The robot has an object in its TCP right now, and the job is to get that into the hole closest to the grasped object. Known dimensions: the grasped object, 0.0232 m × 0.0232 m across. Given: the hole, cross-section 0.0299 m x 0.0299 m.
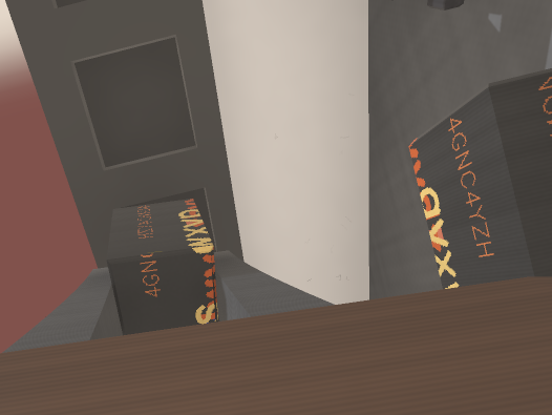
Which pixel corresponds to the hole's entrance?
[170, 241]
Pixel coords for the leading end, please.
[158, 239]
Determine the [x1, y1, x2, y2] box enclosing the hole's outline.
[114, 187, 221, 289]
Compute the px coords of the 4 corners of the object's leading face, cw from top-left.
[116, 210], [190, 200], [196, 266], [129, 276]
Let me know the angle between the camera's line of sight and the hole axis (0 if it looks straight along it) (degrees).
19°
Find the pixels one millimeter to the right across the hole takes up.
3.0
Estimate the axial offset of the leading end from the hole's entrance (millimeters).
12.6 mm
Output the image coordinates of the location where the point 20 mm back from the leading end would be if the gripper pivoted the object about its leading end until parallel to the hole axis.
[159, 265]
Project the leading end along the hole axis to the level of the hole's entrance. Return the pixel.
[157, 227]
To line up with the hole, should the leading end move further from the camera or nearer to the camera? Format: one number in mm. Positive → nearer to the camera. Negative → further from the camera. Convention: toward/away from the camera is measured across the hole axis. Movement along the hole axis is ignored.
-5.2
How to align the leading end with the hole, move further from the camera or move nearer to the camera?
further
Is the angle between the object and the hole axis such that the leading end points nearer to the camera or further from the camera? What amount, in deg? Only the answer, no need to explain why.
nearer, 3°
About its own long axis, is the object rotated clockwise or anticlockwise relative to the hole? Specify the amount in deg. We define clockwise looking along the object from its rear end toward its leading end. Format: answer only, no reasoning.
clockwise, 6°
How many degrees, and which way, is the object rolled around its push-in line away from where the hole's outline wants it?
6° clockwise.
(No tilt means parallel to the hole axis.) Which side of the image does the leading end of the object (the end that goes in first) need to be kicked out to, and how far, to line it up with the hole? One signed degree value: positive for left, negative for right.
-2°
